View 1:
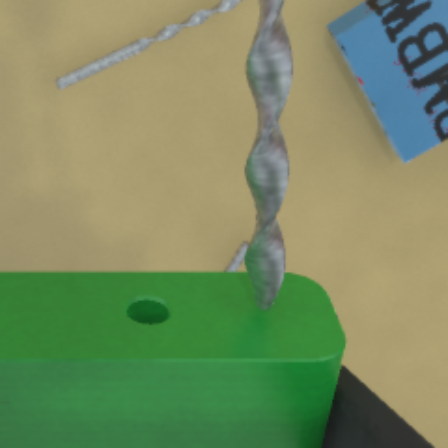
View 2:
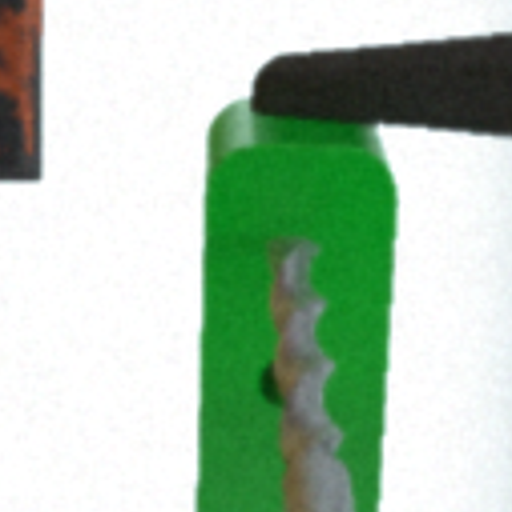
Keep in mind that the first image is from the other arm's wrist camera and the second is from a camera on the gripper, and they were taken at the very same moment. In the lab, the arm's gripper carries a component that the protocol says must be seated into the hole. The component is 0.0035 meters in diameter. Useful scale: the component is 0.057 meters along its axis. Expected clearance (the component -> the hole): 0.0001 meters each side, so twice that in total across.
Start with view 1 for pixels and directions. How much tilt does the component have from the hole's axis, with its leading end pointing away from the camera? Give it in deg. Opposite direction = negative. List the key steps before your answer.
Leading end at [264, 298]
20 mm back along its center line: [268, 86]
If it were straight, that would be at [301, 83]
The difference has a component of 3.6 px toward the camera
At about 5.36 px/mm, that's 3.6 / 5.36 = 0.7 mm
Its back end leans asin(0.7 / 20) = 2° that way, so its leading end points away from the camera
Answer: +2
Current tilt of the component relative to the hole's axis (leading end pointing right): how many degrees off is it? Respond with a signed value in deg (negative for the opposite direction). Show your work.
Leading end at [264, 298]
20 mm back along its center line: [268, 86]
If it were straight, that would be at [301, 83]
The difference has a component of 32.2 px left
At about 13.65 px/mm, that's 32.2 / 13.65 = 2.4 mm
Its back end leans asin(2.4 / 20) = 7° that way, so its leading end points right
Answer: +7
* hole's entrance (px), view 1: [148, 309]
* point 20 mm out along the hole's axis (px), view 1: [166, 98]
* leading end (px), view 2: [293, 247]
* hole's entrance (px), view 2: [286, 384]
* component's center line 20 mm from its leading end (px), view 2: [306, 383]
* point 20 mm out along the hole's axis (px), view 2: [297, 498]
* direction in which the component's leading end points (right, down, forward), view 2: [0.01, -0.47, 0.88]
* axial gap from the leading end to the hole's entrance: 1.2 mm
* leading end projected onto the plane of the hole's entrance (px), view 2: [292, 242]
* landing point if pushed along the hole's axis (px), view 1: [262, 309]
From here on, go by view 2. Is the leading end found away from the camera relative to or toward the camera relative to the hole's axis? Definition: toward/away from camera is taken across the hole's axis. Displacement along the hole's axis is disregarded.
toward
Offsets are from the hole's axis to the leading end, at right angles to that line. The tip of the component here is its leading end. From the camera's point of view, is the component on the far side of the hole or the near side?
The near side
